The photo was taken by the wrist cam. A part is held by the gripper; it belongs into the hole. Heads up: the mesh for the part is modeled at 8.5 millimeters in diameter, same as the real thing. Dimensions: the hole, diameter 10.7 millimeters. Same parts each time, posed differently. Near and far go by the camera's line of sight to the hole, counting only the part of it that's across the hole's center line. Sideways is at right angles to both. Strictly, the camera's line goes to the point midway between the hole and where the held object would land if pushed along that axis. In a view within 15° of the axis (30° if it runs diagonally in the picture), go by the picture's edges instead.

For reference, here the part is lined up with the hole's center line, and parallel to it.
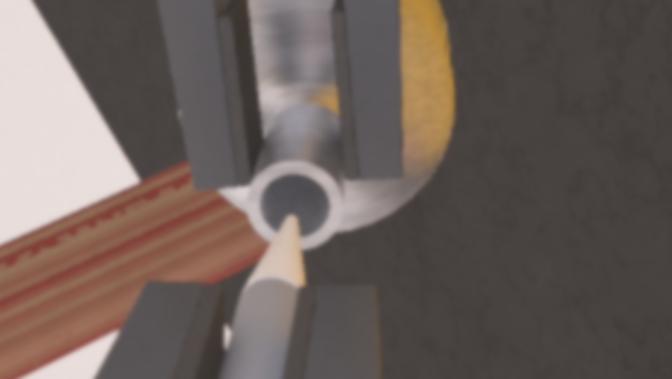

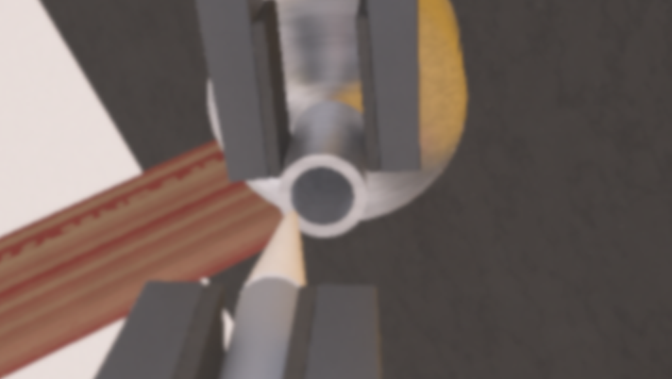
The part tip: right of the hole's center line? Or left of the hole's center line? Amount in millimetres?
4.1 mm left

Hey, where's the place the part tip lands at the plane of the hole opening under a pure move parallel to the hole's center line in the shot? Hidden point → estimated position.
(303, 163)

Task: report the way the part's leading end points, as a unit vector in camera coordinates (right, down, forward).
[-0.04, -0.42, 0.91]

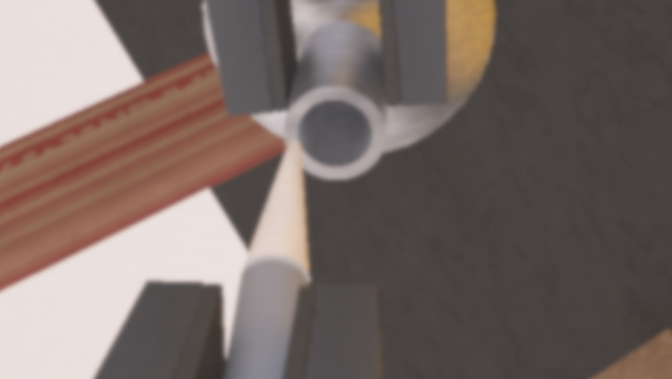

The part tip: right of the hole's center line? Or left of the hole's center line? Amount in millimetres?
5.4 mm left

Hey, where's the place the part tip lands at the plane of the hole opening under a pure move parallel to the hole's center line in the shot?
(296, 137)

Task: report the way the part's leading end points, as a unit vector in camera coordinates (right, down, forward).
[-0.01, -0.68, 0.73]

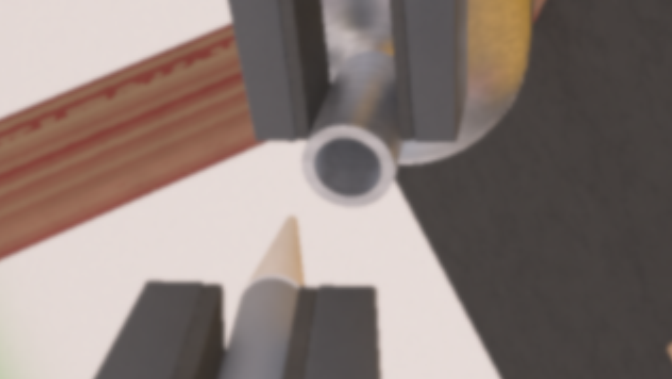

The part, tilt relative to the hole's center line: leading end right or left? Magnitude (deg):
4° left

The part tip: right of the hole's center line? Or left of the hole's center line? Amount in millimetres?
5.1 mm left

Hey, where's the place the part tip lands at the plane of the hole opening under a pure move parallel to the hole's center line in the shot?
(308, 177)

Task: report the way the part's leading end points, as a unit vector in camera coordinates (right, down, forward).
[-0.04, -0.40, 0.91]

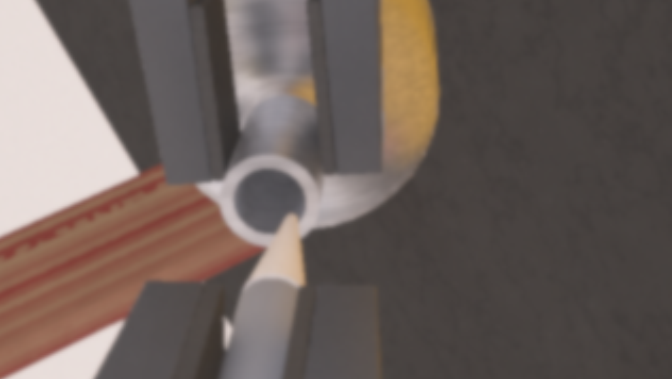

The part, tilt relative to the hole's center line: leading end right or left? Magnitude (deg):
0°

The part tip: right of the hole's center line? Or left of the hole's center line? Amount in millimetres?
3.7 mm right

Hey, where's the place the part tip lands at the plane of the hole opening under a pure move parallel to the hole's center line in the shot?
(291, 218)

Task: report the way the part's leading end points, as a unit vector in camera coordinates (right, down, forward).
[-0.04, -0.41, 0.91]
